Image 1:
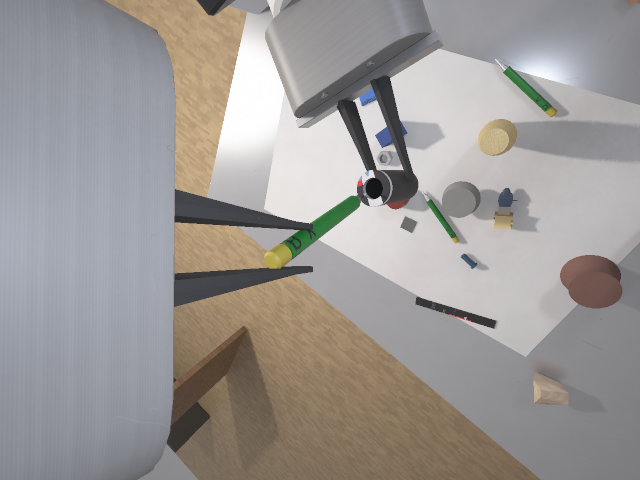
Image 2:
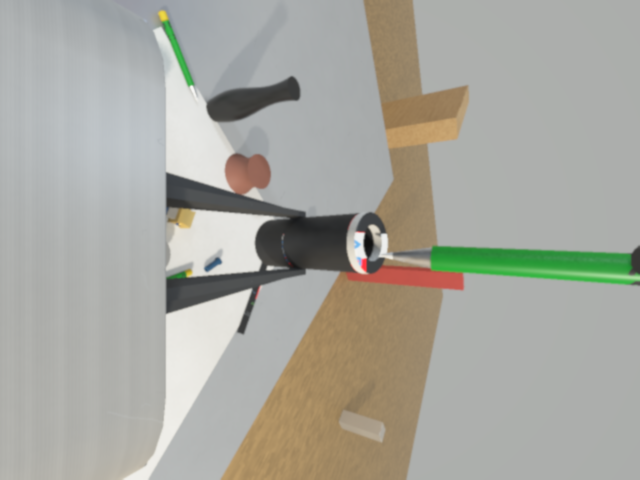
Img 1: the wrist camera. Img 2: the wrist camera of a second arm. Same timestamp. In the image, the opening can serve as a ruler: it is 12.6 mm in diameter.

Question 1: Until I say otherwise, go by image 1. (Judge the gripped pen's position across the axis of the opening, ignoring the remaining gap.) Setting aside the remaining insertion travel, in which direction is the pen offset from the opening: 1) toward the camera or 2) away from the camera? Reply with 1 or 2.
2
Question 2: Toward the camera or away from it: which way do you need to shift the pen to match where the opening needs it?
Toward
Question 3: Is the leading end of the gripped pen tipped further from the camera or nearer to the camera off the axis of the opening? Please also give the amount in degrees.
1 deg further
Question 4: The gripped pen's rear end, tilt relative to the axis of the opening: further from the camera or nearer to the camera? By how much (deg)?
1 deg nearer
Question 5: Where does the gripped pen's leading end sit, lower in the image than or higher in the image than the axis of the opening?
lower
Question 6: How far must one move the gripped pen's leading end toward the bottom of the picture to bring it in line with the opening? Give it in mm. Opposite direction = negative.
-2
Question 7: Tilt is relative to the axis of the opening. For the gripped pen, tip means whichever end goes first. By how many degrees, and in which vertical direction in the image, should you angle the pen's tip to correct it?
13° down
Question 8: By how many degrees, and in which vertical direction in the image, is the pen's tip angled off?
13° up
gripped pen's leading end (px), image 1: (365, 193)
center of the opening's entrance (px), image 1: (372, 188)
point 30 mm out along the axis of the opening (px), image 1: (347, 191)
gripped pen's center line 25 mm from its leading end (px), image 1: (346, 207)
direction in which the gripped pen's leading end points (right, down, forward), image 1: [0.51, -0.41, 0.76]
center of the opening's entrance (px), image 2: (372, 243)
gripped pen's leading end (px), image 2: (381, 255)
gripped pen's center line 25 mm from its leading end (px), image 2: (460, 259)
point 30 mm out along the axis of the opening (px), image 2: (464, 243)
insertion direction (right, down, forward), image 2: [-0.76, 0.00, 0.65]
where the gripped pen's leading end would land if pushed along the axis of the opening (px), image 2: (375, 254)
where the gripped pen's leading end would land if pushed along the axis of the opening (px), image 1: (367, 193)
